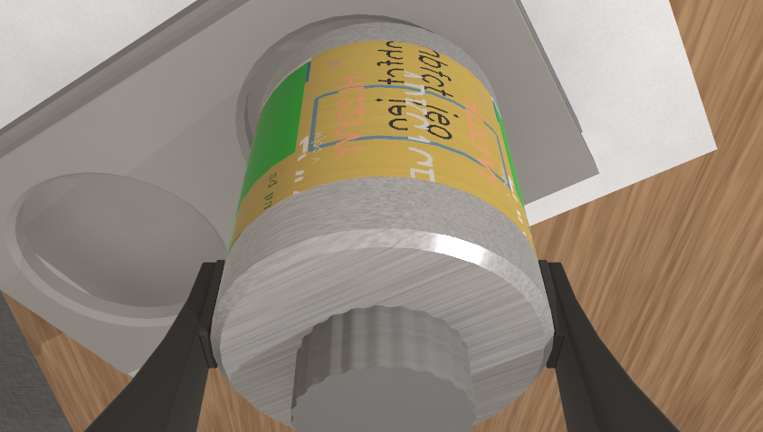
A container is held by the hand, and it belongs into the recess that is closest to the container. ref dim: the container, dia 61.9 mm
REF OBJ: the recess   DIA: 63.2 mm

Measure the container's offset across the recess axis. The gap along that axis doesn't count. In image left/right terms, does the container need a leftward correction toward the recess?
Yes

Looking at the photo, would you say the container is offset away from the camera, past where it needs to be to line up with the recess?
No

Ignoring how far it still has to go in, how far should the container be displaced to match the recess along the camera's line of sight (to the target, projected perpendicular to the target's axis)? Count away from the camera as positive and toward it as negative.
+2 mm

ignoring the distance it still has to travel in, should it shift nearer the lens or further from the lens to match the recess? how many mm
further from the lens, 2 mm
